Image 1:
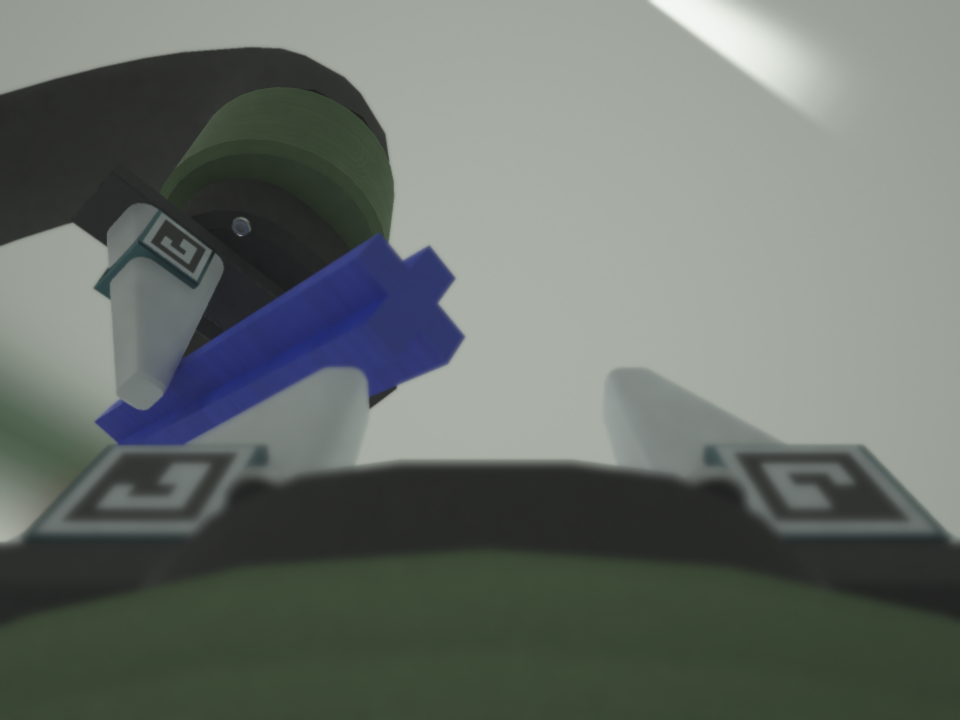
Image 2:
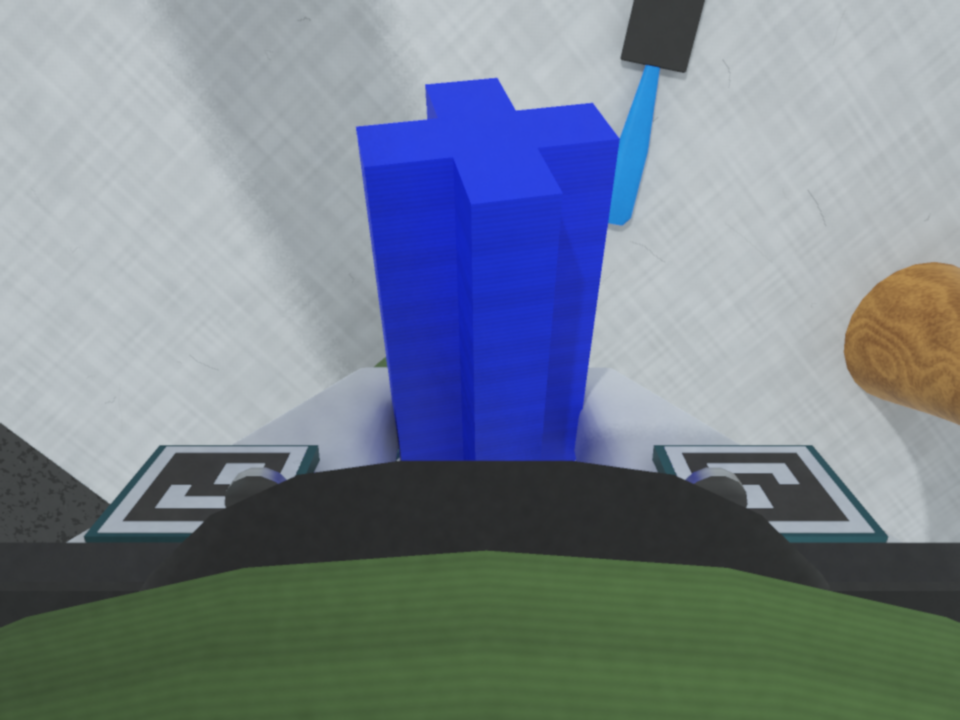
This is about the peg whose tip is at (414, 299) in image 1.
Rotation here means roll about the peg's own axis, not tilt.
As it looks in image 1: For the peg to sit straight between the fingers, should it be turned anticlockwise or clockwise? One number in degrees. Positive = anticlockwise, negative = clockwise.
13
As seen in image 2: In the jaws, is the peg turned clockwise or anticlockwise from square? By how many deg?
13° anticlockwise
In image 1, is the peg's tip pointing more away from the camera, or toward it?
Toward
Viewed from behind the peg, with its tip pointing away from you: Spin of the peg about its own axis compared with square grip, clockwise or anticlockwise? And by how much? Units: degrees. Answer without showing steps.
13° anticlockwise
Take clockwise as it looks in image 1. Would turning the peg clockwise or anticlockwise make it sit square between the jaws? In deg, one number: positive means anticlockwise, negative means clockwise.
13
